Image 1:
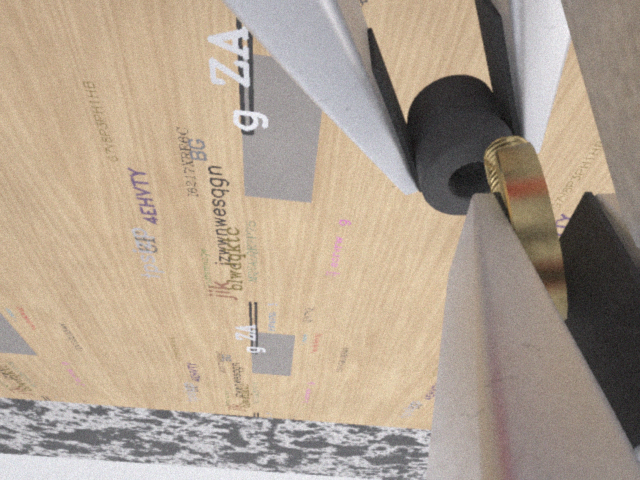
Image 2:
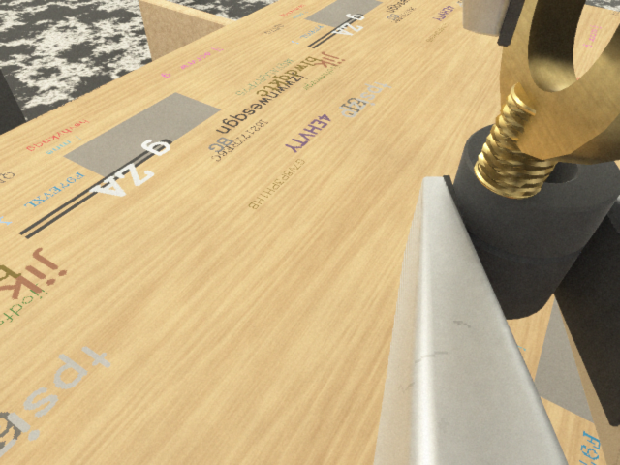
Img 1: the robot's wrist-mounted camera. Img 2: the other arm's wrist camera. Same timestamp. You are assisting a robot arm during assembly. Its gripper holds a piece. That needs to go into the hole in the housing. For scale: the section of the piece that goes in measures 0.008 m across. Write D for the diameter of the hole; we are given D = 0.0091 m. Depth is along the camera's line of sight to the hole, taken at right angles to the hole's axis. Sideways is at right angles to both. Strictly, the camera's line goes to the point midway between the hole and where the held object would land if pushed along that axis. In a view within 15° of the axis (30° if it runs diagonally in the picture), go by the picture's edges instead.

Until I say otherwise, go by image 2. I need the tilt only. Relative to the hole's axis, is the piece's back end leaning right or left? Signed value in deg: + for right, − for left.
6
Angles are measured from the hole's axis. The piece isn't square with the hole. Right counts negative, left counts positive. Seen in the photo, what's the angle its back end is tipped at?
-6°
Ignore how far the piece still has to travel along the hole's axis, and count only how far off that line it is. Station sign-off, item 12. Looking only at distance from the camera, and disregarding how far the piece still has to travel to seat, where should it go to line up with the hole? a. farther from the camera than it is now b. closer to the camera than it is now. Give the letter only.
a
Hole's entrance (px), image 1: (472, 181)
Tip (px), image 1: (506, 153)
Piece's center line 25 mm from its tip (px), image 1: (535, 265)
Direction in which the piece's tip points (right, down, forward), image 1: [0.10, -0.76, 0.64]
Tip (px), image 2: (505, 177)
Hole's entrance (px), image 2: (541, 159)
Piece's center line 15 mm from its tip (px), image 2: (575, 54)
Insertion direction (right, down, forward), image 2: [0.00, 0.69, 0.72]
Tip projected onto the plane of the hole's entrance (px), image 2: (502, 186)
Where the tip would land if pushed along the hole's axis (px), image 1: (504, 148)
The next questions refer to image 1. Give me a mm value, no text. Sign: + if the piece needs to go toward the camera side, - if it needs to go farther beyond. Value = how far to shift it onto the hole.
-4.7
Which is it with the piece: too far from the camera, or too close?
Too close to the camera, 4.7 mm.
